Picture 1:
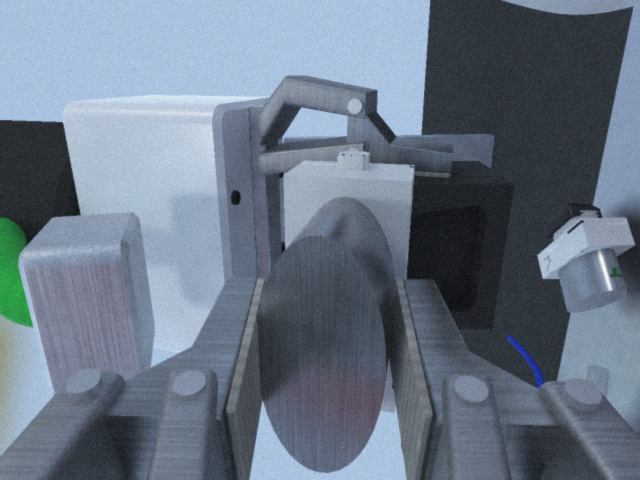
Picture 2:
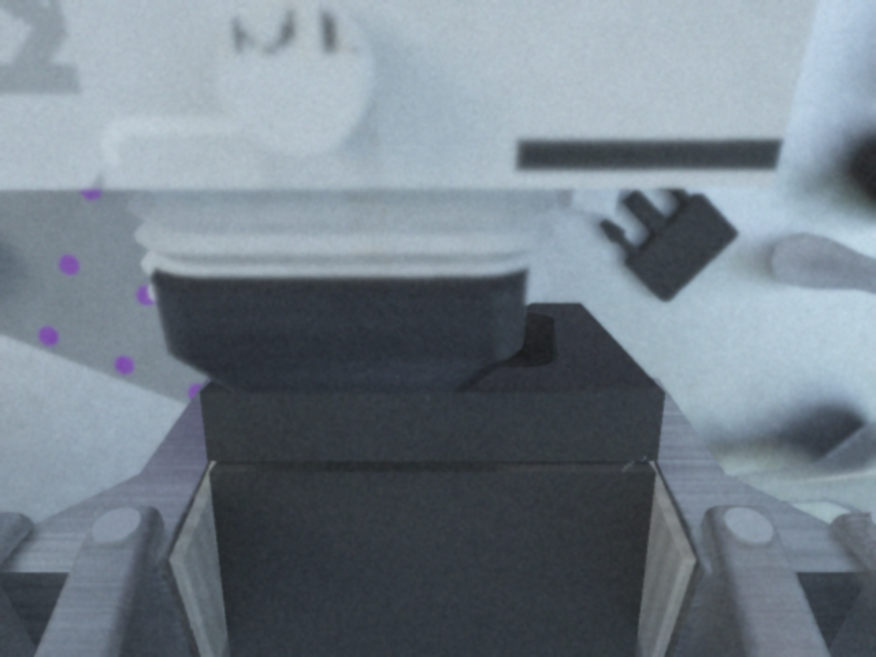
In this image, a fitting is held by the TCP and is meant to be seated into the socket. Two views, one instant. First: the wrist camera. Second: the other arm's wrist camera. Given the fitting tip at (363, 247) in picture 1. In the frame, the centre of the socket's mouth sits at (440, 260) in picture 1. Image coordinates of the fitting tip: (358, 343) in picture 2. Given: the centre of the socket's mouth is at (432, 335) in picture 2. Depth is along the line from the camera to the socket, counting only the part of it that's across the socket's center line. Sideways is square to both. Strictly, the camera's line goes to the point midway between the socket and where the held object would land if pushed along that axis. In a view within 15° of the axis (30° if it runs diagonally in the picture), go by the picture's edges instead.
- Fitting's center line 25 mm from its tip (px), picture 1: (351, 281)
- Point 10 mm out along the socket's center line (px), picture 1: (448, 273)
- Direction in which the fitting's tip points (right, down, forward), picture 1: [0.23, -0.34, 0.91]
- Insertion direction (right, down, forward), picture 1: [0.03, -0.35, 0.94]
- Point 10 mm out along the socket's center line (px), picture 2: (432, 264)
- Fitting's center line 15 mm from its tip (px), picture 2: (348, 191)
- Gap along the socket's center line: 7.0 mm
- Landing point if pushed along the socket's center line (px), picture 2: (361, 409)
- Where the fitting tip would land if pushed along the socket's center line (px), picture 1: (362, 239)

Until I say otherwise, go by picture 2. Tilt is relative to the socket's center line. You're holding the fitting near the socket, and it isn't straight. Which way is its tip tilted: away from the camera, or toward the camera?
away

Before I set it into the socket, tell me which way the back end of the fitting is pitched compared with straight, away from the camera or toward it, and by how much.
Toward the camera by 11.2°

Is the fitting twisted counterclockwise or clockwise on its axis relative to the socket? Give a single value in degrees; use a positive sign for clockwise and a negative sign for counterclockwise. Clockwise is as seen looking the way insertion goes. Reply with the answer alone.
0.0

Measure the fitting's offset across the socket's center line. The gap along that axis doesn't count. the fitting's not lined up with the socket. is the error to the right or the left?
to the left

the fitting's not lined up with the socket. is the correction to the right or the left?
to the right

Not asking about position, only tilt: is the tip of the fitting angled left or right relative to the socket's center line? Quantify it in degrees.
0.7° right

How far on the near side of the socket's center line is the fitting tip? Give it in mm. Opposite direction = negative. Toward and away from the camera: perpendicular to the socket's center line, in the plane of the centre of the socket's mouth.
25.0

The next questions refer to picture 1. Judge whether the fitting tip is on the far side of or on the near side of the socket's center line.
Near side

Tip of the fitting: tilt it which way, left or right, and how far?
10.2° to the left

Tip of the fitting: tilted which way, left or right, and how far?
10.2° to the right

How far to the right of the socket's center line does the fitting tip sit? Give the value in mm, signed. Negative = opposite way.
-20.5

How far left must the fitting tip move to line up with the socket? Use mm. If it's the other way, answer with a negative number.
-20.5
